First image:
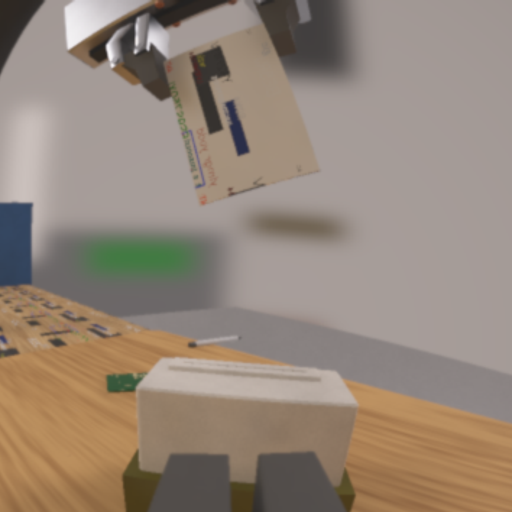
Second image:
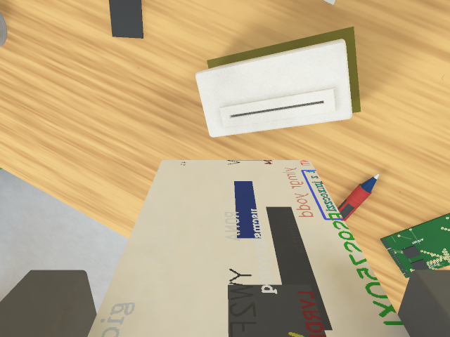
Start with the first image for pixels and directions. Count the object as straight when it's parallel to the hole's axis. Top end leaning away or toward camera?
away
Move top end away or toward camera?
toward
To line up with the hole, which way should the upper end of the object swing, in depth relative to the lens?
Toward the lens
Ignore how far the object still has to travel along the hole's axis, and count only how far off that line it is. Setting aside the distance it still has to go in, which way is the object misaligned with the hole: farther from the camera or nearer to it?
Farther
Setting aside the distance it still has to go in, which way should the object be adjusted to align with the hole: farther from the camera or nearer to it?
Nearer
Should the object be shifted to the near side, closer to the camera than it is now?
Yes
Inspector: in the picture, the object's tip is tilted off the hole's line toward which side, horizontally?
Right
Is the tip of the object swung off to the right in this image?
Yes.
